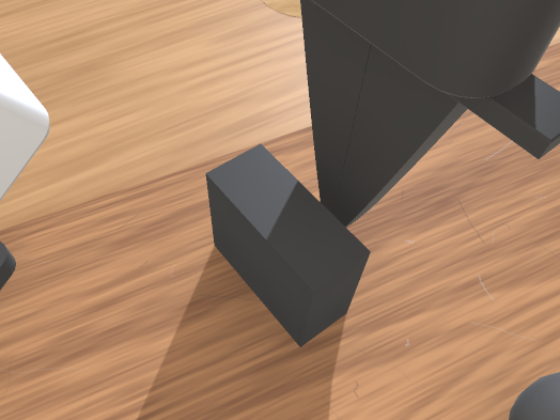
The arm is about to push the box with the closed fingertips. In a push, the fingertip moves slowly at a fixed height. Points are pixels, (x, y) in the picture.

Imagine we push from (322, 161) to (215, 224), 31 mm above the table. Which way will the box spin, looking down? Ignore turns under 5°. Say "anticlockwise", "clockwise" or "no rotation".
anticlockwise

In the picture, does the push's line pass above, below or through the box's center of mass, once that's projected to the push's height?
Above it
